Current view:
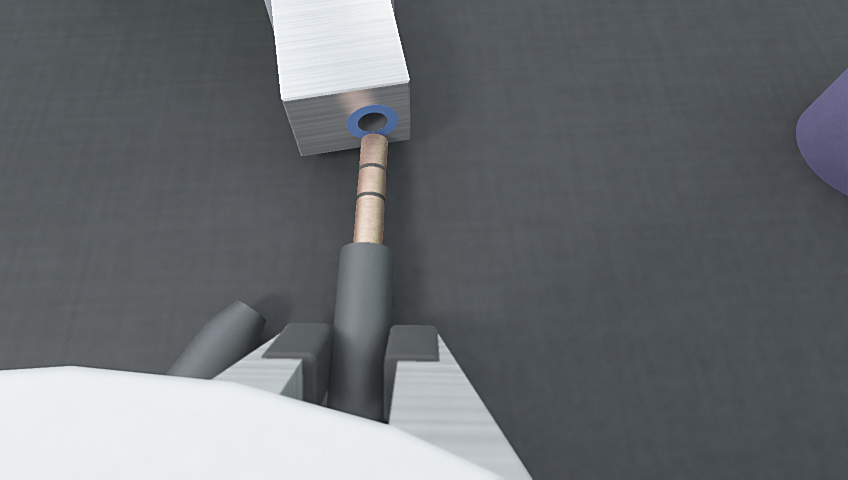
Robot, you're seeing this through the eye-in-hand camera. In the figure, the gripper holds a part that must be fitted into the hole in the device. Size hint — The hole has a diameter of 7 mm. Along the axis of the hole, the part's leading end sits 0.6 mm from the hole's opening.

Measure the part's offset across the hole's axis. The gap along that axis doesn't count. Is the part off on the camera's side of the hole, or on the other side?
the other side
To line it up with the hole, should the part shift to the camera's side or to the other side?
the camera's side
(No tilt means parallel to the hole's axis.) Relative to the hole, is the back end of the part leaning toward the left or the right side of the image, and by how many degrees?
Toward the left side, 12 degrees
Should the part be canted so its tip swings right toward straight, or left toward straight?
Left
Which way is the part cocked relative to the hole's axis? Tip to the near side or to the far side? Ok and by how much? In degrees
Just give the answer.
0 degrees
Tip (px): [374, 138]
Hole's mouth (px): [372, 122]
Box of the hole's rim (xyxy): [357, 112, 387, 131]
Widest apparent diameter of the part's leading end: 19 px
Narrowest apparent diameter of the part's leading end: 11 px
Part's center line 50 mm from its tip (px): [361, 345]
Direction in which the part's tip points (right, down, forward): [0.02, -0.90, 0.43]
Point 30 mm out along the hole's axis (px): [394, 236]
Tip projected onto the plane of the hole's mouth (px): [374, 136]
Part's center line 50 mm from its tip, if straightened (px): [413, 339]
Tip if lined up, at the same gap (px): [373, 124]
